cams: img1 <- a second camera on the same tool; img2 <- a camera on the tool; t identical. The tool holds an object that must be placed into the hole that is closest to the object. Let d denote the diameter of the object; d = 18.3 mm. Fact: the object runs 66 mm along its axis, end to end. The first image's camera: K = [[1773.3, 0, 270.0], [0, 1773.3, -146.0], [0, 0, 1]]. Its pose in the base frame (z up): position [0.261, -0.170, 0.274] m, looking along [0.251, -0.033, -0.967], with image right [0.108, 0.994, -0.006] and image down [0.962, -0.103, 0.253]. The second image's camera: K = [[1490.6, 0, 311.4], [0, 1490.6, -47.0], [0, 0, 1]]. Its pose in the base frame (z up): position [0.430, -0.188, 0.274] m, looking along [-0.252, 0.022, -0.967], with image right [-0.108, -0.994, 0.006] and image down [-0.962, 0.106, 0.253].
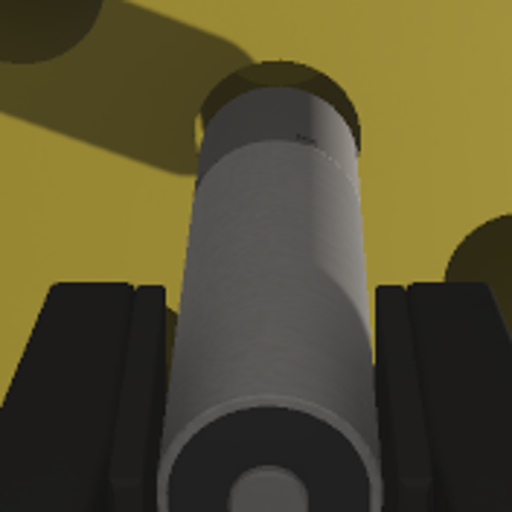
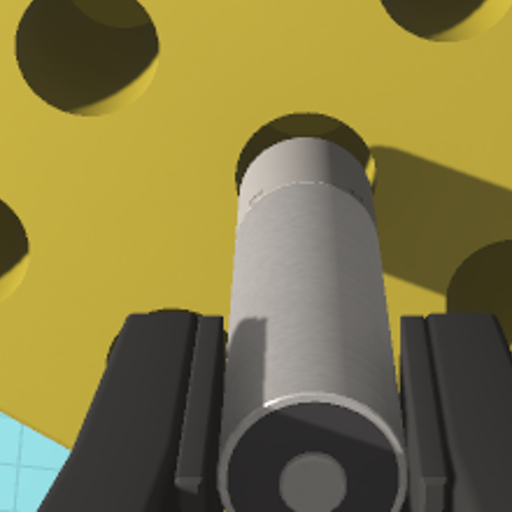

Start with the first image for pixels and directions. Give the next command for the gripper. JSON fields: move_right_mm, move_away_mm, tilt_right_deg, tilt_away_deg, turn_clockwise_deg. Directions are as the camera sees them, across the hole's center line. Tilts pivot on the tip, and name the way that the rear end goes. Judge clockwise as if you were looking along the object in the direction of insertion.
{"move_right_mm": 0.0, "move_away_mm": 0.3, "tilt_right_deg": 1, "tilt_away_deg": 0, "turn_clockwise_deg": 0}
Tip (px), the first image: [277, 159]
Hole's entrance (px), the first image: [277, 138]
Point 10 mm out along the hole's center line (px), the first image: [277, 174]
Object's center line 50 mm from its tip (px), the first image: [271, 396]
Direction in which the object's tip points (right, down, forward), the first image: [0.01, -0.25, 0.97]
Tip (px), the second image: [305, 198]
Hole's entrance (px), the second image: [305, 178]
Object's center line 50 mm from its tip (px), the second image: [310, 394]
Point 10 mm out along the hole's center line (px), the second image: [305, 208]
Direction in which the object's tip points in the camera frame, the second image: [-0.01, -0.25, 0.97]
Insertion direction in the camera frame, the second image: [-0.01, -0.25, 0.97]
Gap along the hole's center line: 6 mm
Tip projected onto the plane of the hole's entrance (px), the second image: [305, 180]
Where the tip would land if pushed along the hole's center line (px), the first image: [277, 136]
